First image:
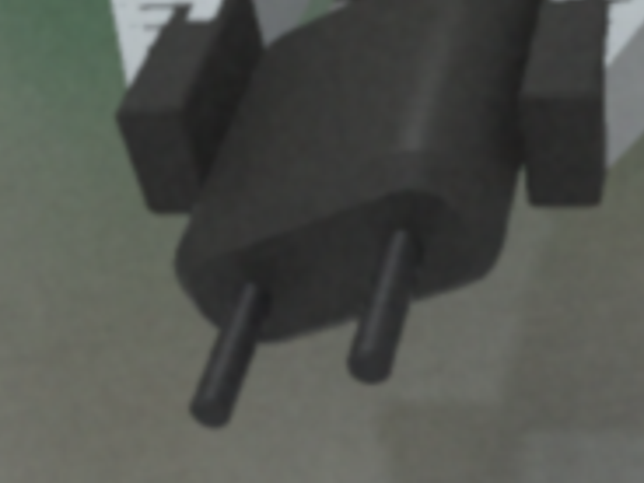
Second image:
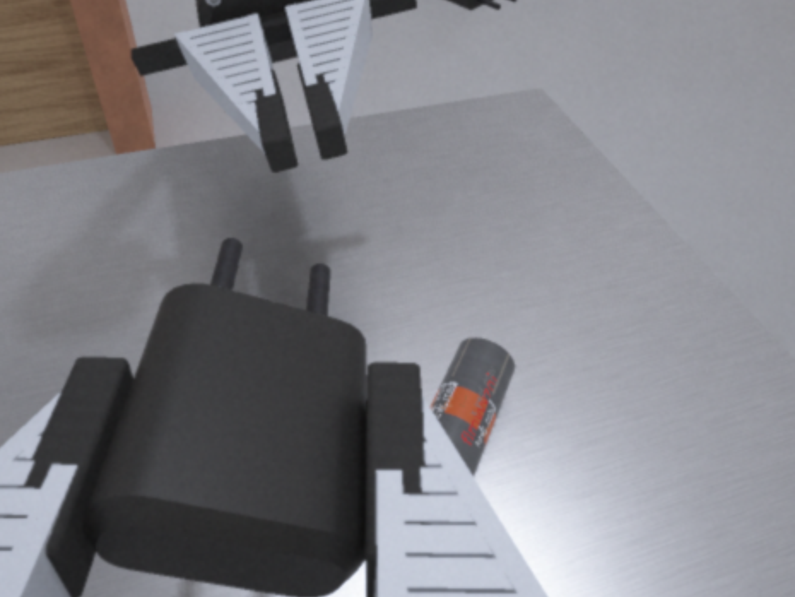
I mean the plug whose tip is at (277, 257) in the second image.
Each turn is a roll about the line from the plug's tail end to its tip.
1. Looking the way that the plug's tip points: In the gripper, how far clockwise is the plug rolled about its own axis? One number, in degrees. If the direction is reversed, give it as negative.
20
